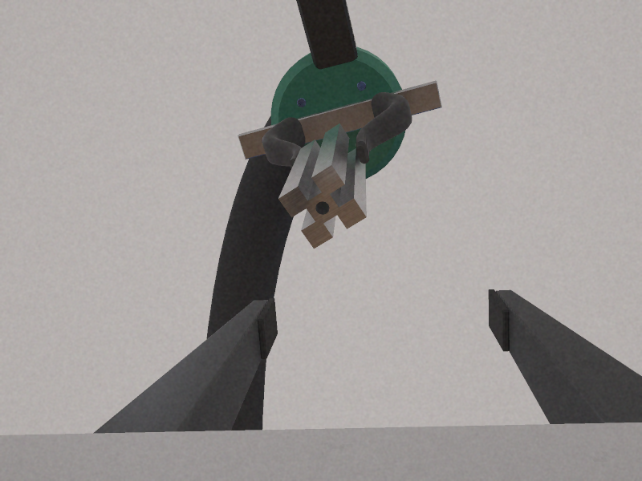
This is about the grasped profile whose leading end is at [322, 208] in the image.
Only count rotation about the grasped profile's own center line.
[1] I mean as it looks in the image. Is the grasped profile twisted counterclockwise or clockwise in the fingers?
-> counterclockwise

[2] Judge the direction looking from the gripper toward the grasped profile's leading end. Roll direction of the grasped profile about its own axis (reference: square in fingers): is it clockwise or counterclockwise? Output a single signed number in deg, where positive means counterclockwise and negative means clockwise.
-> -18.1

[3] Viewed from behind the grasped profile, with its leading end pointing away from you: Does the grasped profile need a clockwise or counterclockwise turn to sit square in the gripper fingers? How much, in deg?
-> 18.1 deg counterclockwise
